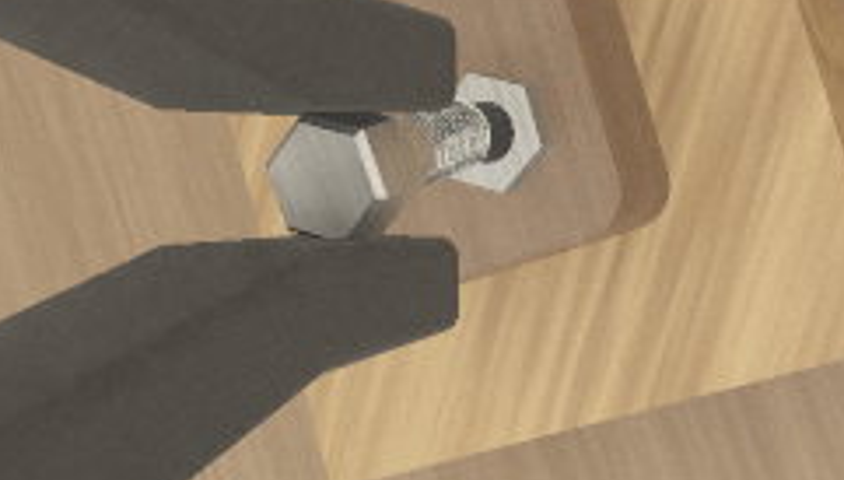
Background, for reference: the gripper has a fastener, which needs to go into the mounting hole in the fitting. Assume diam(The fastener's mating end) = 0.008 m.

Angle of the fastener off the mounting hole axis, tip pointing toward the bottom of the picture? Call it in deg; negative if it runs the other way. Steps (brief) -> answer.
Tip at (461, 134)
30 mm back along its center line: (324, 181)
If it were straight, that would be at (322, 142)
The difference has a component of 38.5 px toward the bottom of the picture
At about 10.03 px/mm, that's 38.5 / 10.03 = 3.8 mm
Its tail end leans asin(3.8 / 30) = 7° that way, so its tip points toward the top of the picture
=> -7
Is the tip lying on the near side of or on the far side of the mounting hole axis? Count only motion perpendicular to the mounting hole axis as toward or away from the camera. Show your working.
Tip at (461, 134), mounting hole at (485, 132)
Gap along the axis ≈ 27.0 mm
Pushed straight in, it lands at (558, 127)
Its miss has a component of 73.4 px to the near side
Scale that way ≈ 6.92 px/mm
Offset = 73.4 / 6.92 = 10.6 mm
=> near side
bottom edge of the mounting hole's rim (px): (487, 163)
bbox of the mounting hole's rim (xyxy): [457, 101, 513, 163]
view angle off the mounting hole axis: 27°
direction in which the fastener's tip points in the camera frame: [0.43, -0.17, 0.88]
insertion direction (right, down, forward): [0.44, -0.05, 0.90]
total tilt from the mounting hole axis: 7°
